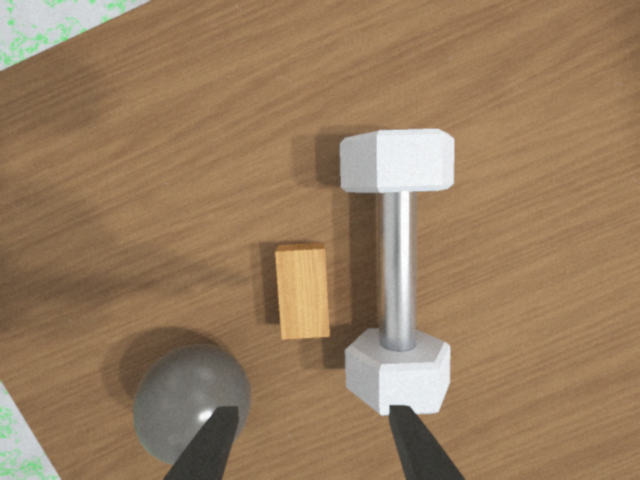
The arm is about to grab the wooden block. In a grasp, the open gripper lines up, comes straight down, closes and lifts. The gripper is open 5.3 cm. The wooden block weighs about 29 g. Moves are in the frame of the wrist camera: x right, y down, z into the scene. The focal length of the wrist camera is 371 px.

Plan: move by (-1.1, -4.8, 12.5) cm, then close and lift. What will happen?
It's held firmly, and lifts cleanly.
